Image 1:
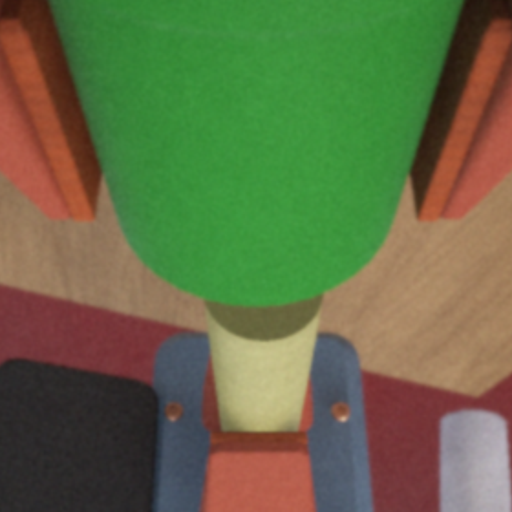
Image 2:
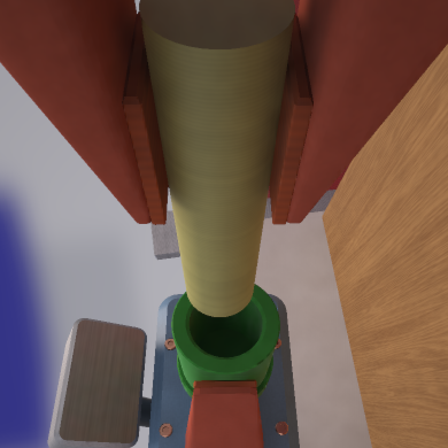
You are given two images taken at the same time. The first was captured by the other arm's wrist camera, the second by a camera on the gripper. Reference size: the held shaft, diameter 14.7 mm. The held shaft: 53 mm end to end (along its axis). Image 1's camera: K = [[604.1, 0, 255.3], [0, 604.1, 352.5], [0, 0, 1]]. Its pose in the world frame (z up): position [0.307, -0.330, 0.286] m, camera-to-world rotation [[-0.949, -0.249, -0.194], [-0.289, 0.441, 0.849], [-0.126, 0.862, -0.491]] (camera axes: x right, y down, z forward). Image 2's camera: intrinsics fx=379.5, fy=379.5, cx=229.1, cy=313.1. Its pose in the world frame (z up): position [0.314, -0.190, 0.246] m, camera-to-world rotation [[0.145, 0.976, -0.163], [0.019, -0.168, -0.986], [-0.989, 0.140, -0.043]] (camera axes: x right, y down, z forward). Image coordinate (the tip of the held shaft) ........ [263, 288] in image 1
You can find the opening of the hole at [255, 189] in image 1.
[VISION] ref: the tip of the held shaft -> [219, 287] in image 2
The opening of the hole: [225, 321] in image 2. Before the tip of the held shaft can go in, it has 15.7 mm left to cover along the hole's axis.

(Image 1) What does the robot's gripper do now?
It's lined up and straight, so push it straight in.
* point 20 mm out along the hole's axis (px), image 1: [255, 297]
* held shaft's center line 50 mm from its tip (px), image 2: [217, 36]
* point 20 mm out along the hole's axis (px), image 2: [226, 280]
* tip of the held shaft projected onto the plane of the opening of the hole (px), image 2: [220, 318]
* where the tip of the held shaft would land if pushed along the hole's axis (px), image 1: [265, 200]

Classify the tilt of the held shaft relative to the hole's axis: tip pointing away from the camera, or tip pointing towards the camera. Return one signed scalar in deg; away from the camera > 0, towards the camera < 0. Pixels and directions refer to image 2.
0
